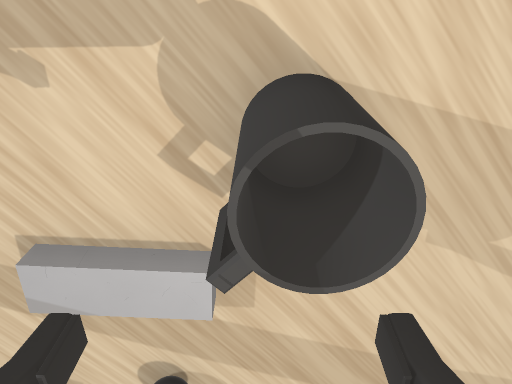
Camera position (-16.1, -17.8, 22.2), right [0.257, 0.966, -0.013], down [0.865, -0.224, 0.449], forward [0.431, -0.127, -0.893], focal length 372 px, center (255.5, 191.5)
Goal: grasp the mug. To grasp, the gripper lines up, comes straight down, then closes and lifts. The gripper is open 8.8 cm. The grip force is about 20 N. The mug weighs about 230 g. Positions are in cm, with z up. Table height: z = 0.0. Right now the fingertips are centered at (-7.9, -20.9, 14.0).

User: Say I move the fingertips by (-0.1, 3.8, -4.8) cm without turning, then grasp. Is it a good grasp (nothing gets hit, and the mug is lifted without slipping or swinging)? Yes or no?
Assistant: Yes

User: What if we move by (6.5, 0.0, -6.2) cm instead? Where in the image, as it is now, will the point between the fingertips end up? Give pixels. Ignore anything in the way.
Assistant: (274, 323)
